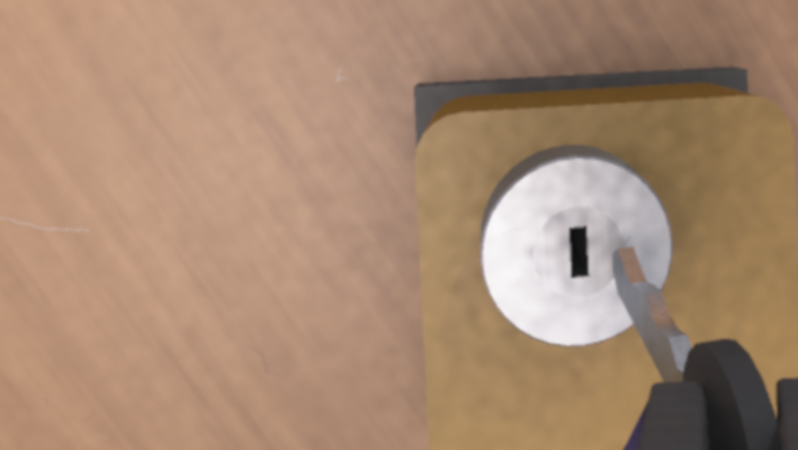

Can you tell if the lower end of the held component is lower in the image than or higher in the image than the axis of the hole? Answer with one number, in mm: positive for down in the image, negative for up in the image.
+0.4

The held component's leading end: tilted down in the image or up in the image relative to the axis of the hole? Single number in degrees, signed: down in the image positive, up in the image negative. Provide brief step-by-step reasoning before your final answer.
Leading end at [620, 259]
30 mm back along its center line: [685, 376]
If it were straight, that would be at [656, 322]
The difference has a component of 58.8 px down in the image
At about 8.95 px/mm, that's 58.8 / 8.95 = 6.6 mm
Its tail end leans asin(6.6 / 30) = 13° that way, so its leading end points up in the image
Final answer: -13

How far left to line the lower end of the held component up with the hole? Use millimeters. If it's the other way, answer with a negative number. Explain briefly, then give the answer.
Leading end at [620, 259], hole at [578, 252]
Gap along the axis ≈ 4.1 mm
Pushed straight in, it lands at [616, 252]
Its miss has a component of 37.3 px right
Scale that way ≈ 7.0 px/mm
Offset = 37.3 / 7.0 = 5.3 mm
Final answer: +5.3

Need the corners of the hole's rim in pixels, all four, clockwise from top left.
[568, 227], [586, 225], [589, 276], [571, 278]
